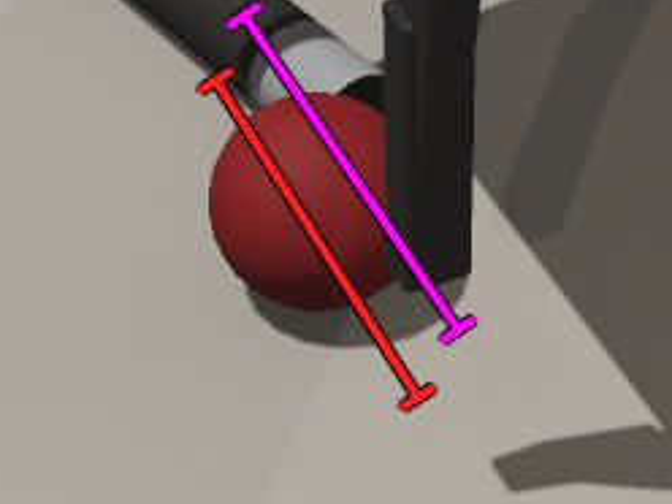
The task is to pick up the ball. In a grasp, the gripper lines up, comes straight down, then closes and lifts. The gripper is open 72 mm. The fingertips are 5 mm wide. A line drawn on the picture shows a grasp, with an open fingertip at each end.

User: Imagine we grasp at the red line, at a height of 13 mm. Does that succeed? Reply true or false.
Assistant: true
